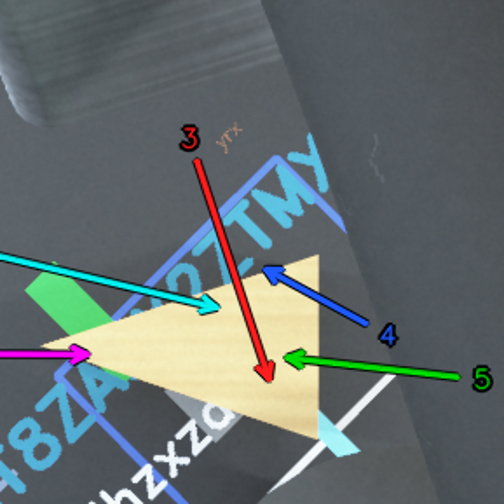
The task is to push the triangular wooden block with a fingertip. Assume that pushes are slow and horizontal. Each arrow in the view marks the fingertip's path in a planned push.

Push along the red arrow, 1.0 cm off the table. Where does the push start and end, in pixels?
From [196, 161] to [268, 378]

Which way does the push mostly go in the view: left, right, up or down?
down

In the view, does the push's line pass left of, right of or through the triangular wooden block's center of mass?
Right of it

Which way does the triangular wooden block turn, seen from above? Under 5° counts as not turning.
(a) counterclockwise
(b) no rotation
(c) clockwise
c
